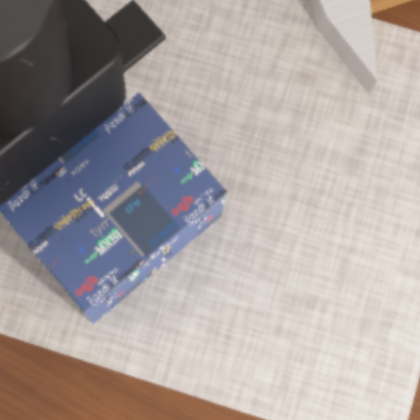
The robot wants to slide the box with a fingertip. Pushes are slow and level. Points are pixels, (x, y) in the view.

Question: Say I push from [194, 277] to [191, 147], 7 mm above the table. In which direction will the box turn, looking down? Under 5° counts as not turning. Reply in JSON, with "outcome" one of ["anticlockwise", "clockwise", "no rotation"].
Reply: {"outcome": "anticlockwise"}
